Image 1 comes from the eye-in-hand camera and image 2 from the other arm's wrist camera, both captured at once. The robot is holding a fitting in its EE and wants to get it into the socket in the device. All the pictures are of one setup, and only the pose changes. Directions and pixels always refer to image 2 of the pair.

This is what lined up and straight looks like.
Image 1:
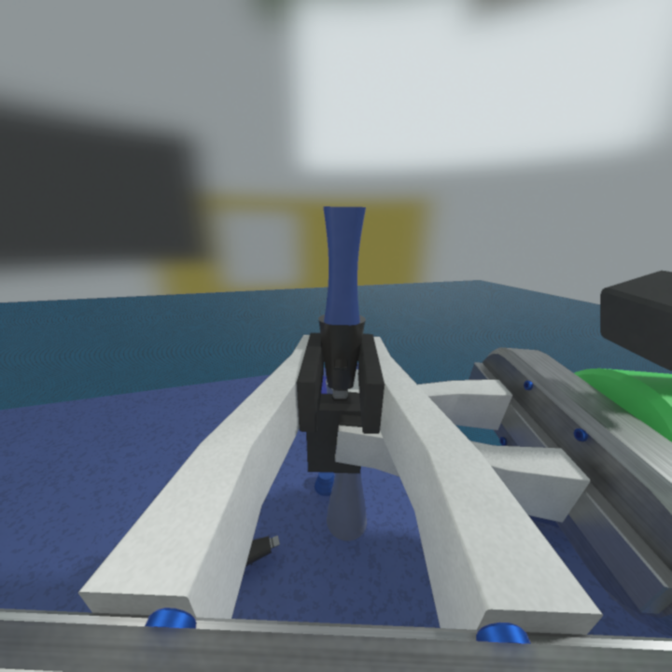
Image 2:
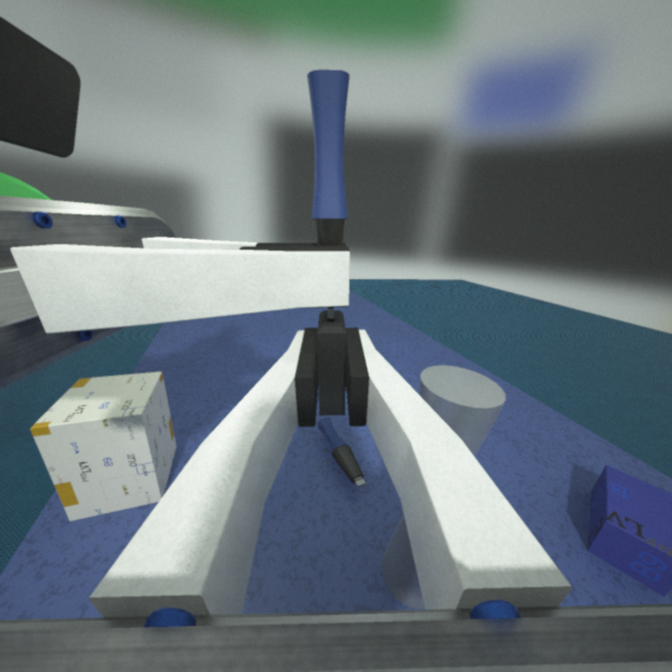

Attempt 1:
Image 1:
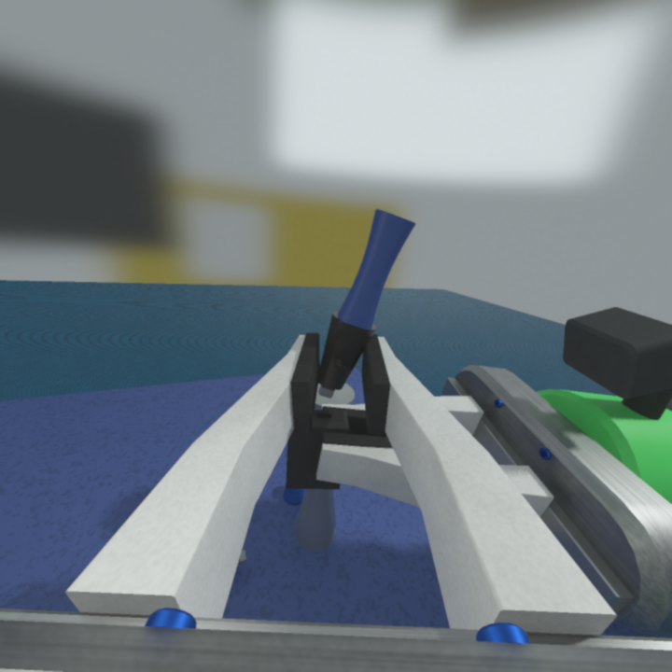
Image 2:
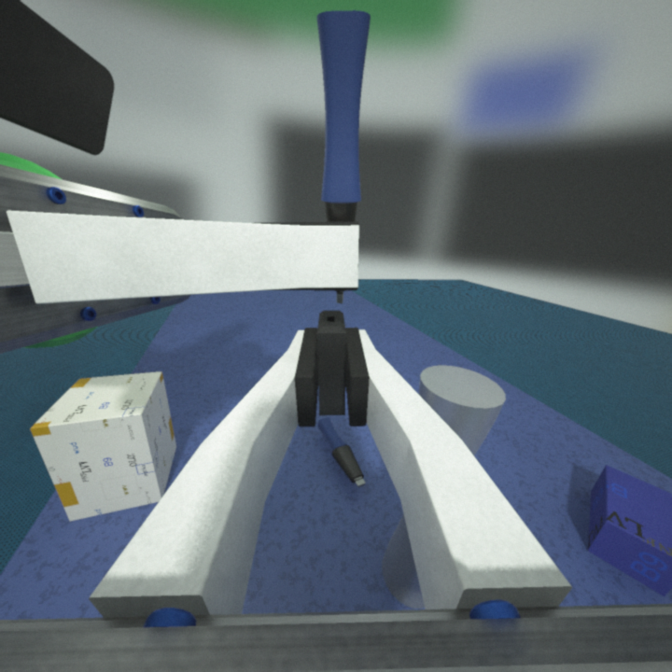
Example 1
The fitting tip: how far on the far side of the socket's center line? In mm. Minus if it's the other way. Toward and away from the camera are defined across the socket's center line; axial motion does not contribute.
+0.2
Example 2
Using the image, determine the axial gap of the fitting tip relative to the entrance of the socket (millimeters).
8.3

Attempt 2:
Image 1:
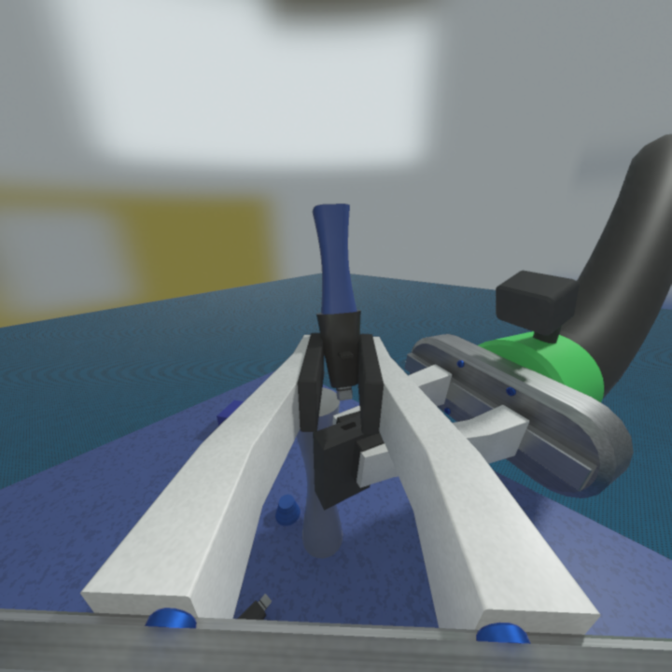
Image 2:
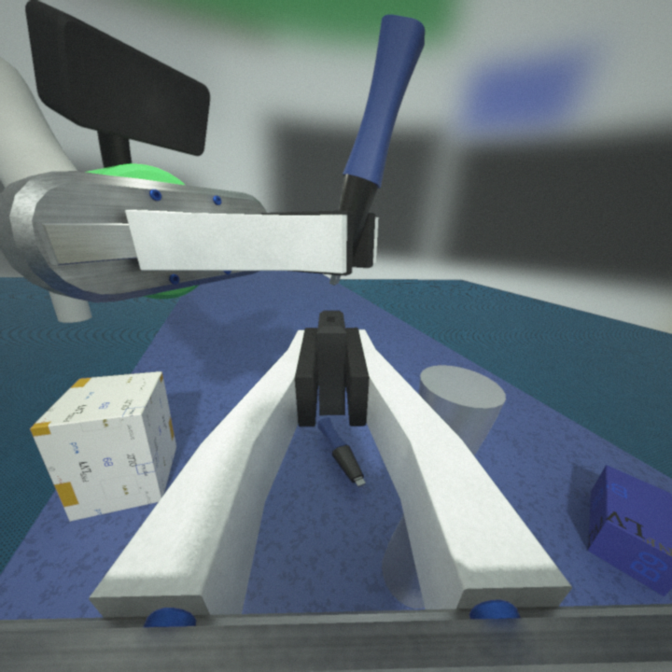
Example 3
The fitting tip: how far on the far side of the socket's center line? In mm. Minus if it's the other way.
+1.6
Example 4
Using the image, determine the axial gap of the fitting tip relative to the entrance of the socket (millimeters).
14.9
